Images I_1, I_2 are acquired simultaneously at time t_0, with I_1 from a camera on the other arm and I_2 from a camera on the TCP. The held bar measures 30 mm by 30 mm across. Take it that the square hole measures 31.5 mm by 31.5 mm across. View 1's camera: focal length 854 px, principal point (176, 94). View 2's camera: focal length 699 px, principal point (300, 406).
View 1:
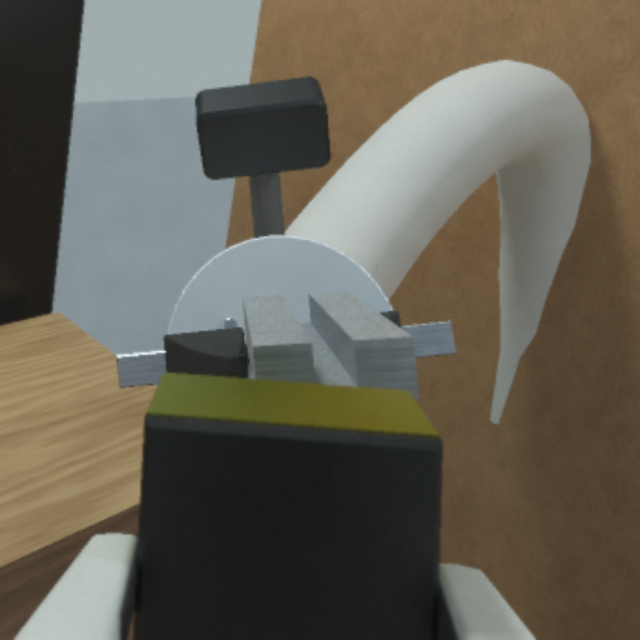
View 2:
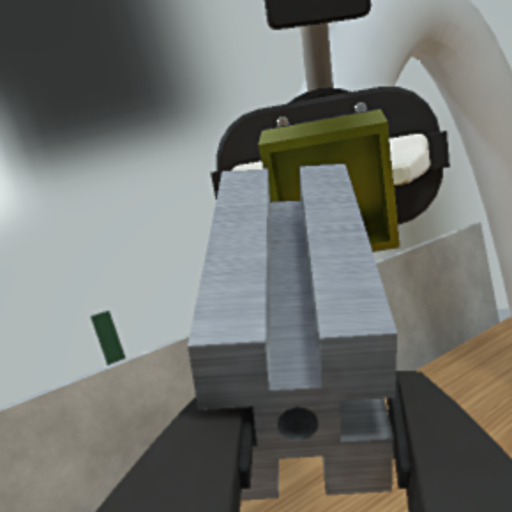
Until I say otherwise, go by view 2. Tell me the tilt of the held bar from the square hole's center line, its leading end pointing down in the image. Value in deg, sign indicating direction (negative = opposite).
-2.8
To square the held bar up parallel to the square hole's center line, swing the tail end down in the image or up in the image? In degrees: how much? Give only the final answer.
2.8° up
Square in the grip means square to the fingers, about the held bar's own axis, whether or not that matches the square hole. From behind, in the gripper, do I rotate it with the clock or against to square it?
with
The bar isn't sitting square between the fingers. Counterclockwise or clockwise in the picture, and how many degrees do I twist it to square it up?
Clockwise, 2.8°
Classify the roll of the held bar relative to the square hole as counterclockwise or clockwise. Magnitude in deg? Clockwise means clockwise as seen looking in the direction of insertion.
6.8° clockwise
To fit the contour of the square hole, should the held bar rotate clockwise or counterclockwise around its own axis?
counterclockwise
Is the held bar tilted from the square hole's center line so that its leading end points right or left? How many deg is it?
2.3° left
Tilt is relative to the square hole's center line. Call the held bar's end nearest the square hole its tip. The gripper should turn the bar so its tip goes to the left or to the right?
So the tip goes to the right.
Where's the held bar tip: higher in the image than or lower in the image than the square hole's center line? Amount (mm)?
1.2 mm higher
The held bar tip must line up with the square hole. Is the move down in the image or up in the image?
down
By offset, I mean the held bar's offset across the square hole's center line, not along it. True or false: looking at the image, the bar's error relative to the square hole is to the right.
False
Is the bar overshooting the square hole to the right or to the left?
left
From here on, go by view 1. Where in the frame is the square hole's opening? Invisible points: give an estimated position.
(279, 506)
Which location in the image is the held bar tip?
(340, 424)
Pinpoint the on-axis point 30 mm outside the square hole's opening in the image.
(274, 440)
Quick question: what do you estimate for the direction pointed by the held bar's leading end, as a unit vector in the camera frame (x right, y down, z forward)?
[-0.05, -0.13, -0.99]
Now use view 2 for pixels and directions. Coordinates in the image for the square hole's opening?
(331, 198)
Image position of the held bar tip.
(287, 227)
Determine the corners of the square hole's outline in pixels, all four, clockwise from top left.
(269, 152), (379, 133), (390, 240), (288, 257)
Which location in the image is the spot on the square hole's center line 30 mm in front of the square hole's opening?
(335, 229)
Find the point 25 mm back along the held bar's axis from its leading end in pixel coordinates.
(289, 266)
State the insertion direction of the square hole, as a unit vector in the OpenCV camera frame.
[0.01, -0.53, 0.85]
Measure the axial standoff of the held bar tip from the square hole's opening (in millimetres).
31.8
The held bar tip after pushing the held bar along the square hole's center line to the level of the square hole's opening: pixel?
(289, 194)
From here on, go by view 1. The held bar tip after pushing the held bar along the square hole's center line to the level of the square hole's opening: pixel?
(361, 490)
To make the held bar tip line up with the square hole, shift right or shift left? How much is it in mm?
12.5 mm left
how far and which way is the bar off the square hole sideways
12.5 mm right
